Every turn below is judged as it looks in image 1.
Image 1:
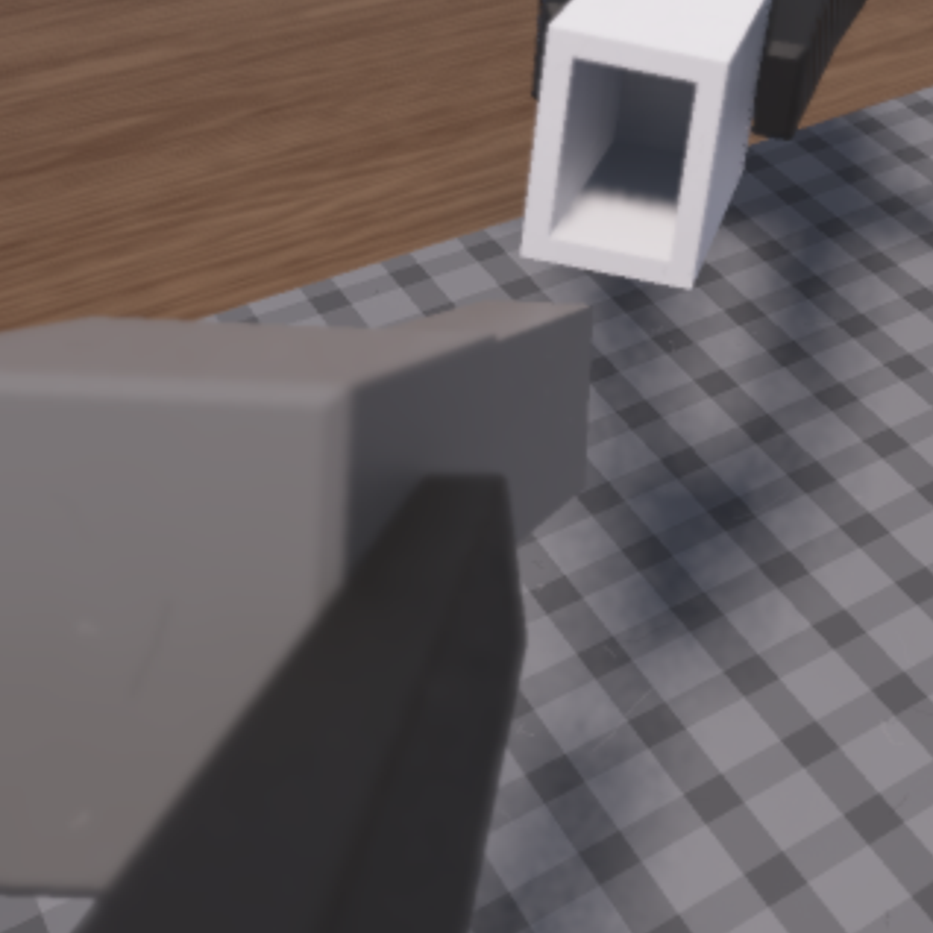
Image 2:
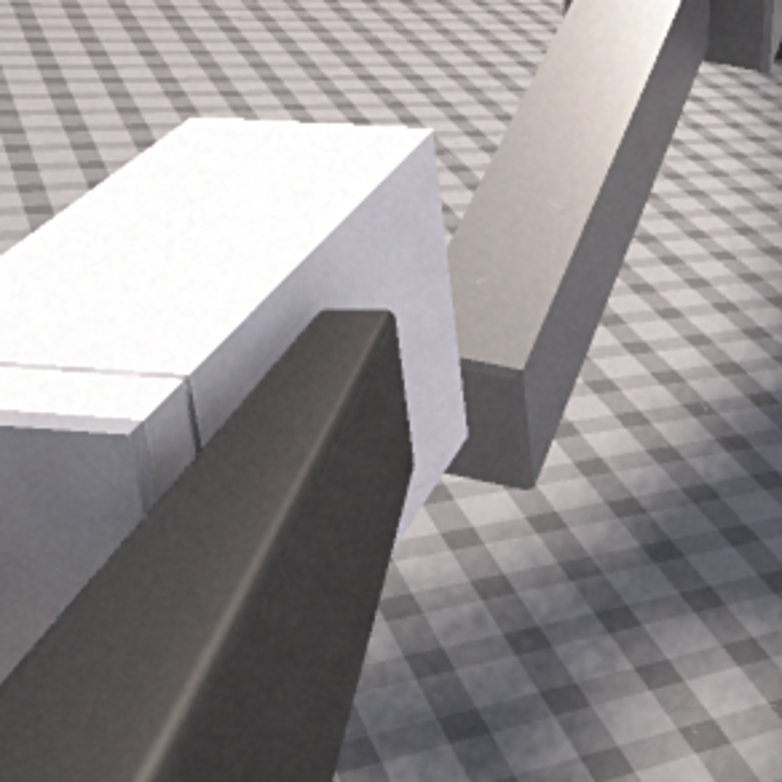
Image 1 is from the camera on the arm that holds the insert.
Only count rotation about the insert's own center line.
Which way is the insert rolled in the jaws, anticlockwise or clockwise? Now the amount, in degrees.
Clockwise, 3°
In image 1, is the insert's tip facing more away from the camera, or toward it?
Away
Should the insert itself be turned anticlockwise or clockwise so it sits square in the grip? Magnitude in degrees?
Anticlockwise, 3°
